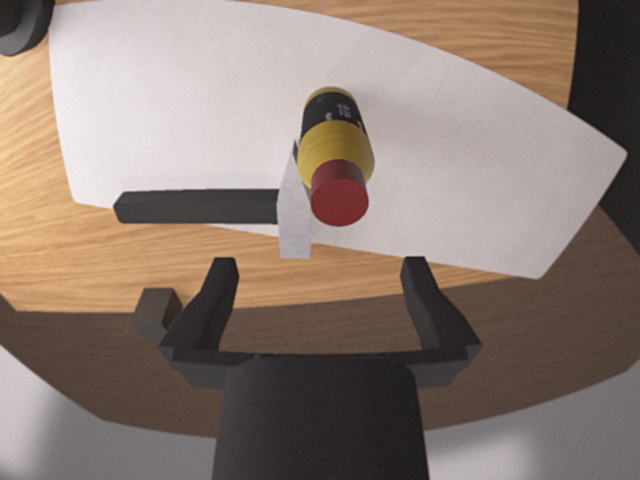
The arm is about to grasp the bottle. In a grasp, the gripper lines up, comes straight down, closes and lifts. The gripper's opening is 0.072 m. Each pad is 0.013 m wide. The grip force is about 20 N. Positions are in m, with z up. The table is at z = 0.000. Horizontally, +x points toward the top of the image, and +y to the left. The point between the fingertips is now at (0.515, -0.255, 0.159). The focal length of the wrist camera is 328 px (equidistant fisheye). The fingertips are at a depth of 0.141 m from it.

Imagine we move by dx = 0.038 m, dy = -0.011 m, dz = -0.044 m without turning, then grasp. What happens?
The fingers miss it, and close on air.

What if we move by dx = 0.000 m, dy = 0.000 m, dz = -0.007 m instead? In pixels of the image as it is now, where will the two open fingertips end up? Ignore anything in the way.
(240, 256) and (398, 255)

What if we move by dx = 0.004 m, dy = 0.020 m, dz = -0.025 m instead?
(207, 225) and (353, 223)
